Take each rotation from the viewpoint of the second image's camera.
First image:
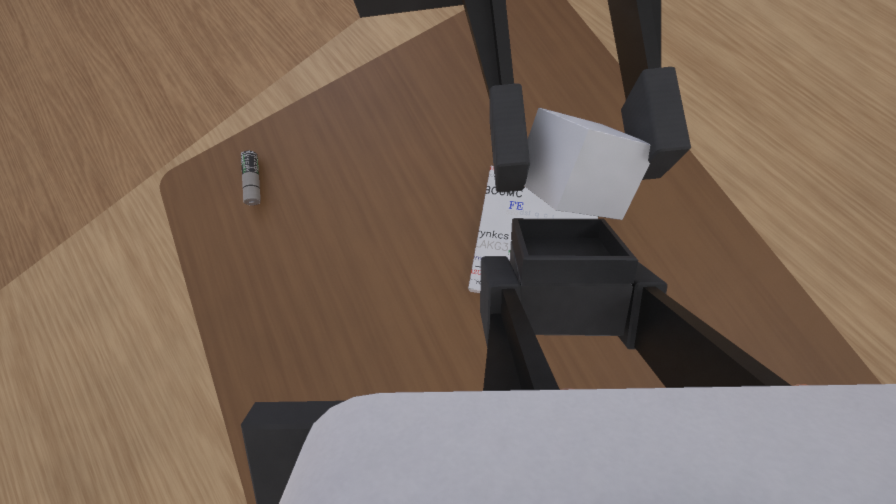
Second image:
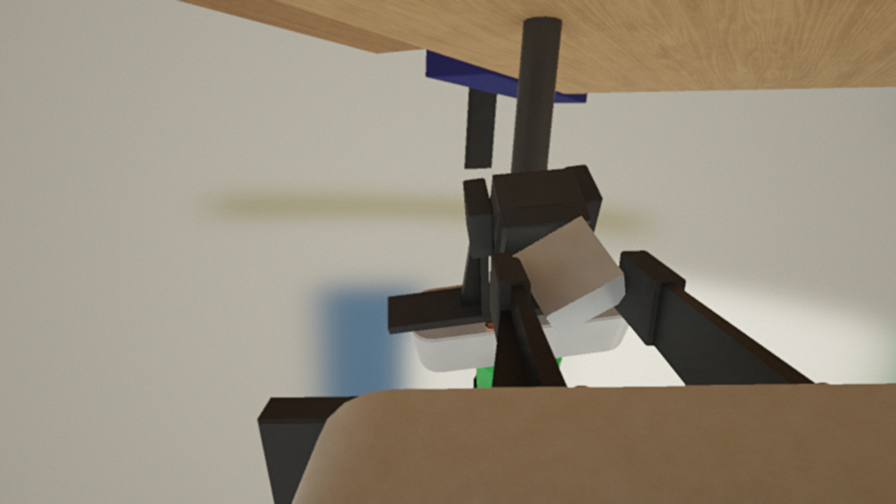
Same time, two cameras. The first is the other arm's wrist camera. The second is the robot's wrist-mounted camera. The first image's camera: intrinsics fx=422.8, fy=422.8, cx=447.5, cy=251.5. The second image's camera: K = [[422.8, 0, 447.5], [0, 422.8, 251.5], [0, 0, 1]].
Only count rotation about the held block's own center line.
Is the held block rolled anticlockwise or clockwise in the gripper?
Anticlockwise
